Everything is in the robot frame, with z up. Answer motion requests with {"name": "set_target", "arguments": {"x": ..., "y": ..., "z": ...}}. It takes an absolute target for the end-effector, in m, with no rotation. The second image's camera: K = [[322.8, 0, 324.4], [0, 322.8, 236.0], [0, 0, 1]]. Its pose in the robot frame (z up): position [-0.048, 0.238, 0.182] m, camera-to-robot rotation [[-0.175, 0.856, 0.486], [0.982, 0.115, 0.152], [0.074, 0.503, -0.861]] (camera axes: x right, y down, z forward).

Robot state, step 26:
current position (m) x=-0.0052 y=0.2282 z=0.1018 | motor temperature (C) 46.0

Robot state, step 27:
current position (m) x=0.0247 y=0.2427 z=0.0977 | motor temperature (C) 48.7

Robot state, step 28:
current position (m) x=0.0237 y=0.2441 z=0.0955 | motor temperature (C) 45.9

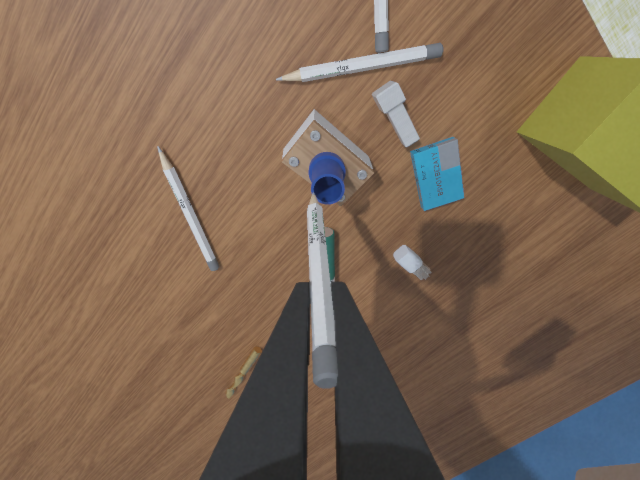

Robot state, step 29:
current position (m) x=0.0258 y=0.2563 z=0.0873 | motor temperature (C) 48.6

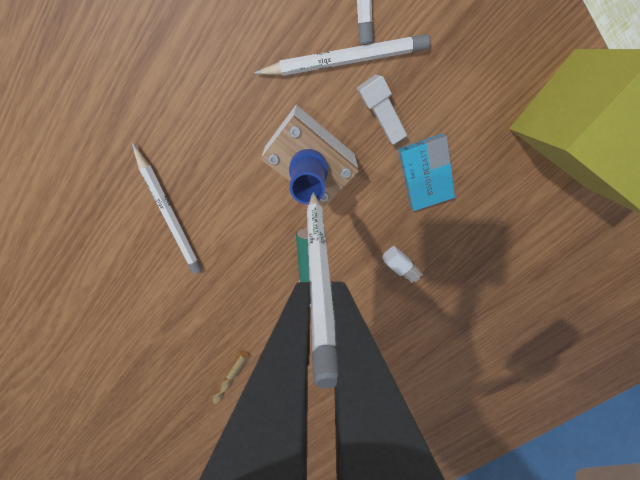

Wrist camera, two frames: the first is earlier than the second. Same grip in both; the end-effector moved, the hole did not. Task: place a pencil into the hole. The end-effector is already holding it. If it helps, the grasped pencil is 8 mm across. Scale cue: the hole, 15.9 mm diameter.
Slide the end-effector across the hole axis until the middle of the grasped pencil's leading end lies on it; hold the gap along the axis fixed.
{"name": "set_target", "arguments": {"x": 0.0238, "y": 0.2527, "z": 0.0873}}

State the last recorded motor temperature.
48.6 C

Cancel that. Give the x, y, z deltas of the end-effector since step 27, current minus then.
x=0.0011 y=0.0136 z=-0.0104
